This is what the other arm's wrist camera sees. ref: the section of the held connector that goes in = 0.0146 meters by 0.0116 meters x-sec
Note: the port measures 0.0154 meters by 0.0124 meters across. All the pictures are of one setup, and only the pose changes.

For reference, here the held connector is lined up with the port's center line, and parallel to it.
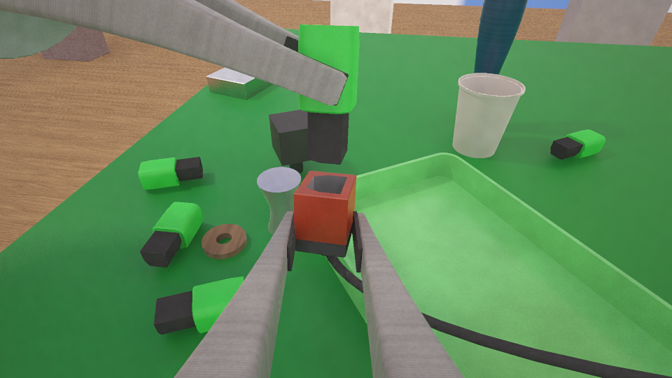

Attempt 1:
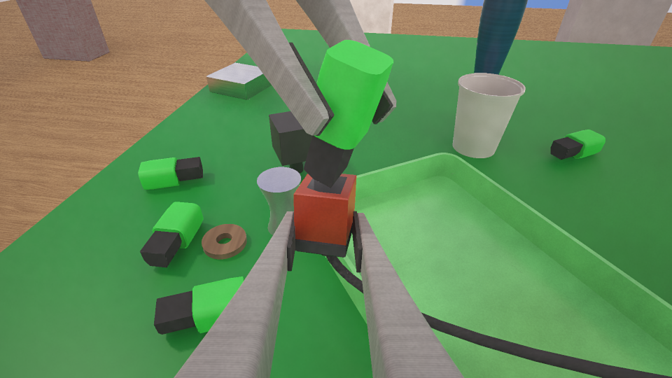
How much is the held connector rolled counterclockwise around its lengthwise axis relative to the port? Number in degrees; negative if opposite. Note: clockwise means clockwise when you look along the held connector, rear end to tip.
-11

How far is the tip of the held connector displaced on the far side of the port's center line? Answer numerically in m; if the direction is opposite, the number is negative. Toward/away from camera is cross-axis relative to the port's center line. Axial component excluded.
-0.0016

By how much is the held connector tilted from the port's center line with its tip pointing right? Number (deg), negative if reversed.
-14
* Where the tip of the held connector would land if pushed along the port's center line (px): (324, 185)
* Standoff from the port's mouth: 0.0058 m
